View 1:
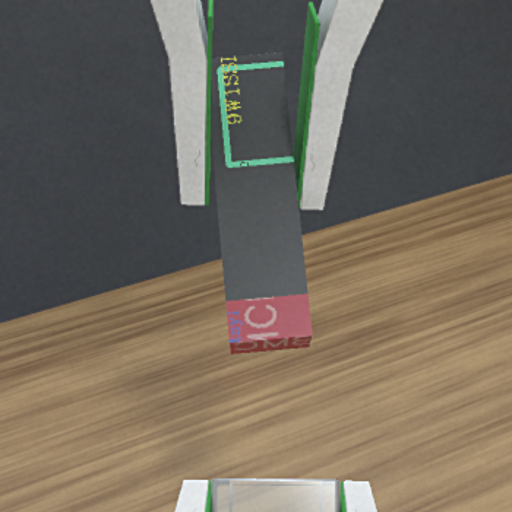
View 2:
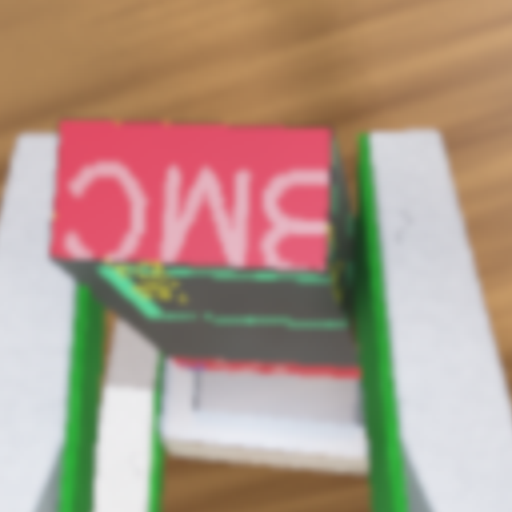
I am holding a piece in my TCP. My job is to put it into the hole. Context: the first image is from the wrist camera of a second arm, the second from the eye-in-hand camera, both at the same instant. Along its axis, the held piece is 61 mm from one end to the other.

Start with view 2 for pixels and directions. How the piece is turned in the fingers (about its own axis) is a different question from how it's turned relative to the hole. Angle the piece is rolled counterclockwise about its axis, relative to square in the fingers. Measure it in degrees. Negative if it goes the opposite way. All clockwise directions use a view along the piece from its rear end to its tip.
-4

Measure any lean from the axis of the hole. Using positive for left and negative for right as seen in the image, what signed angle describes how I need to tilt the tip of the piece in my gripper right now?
6°

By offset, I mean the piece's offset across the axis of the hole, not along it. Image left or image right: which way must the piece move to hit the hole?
Image right

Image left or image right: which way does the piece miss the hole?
Image left

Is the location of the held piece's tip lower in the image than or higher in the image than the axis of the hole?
higher
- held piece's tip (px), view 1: (270, 345)
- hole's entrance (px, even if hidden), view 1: (275, 482)
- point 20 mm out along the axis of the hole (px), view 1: (276, 380)
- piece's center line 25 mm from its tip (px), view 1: (259, 227)
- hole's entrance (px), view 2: (281, 370)
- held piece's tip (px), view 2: (275, 326)
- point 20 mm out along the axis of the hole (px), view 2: (286, 349)
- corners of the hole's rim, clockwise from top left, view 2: (199, 315), (371, 331), (364, 427), (191, 410)
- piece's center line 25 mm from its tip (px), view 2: (248, 283)
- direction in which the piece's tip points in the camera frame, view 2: [0.15, 0.27, 0.95]
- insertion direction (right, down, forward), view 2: [0.05, 0.26, 0.96]
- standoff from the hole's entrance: 27 mm
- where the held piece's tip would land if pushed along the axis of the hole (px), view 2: (270, 358)
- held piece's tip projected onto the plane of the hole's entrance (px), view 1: (269, 482)
